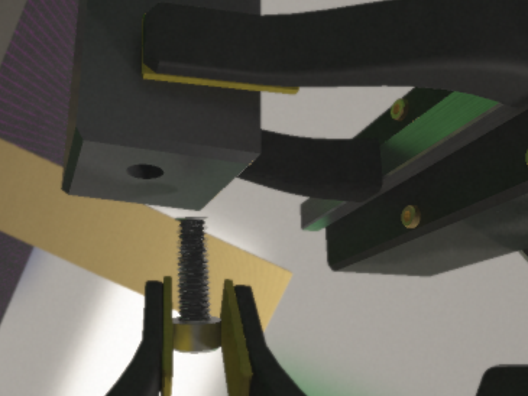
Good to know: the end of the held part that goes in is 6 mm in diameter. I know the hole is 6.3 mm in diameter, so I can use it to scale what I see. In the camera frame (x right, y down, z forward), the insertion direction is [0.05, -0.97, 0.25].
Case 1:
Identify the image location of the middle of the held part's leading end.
(191, 217)

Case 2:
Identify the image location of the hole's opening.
(144, 171)

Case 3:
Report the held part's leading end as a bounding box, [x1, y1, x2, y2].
[175, 216, 208, 217]

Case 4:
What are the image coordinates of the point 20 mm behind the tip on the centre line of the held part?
(194, 330)

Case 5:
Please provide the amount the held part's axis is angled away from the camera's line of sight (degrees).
89.7°

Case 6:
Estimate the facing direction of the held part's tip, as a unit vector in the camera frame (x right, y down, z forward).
[-0.03, -1.00, -0.05]

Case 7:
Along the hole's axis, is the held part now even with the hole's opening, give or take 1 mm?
no

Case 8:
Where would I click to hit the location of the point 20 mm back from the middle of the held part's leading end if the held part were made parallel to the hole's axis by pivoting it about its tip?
(188, 331)

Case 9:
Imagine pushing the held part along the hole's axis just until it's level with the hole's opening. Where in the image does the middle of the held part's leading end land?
(192, 189)

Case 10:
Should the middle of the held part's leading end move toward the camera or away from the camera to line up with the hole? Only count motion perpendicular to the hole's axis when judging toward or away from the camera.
toward

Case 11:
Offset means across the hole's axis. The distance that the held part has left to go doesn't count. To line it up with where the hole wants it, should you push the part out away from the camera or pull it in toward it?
Pull in

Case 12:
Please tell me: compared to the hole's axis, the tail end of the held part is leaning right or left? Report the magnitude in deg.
right, 4.2°

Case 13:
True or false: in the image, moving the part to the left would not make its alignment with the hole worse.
True

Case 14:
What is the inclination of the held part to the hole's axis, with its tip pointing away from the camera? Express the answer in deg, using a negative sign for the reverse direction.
-17.5
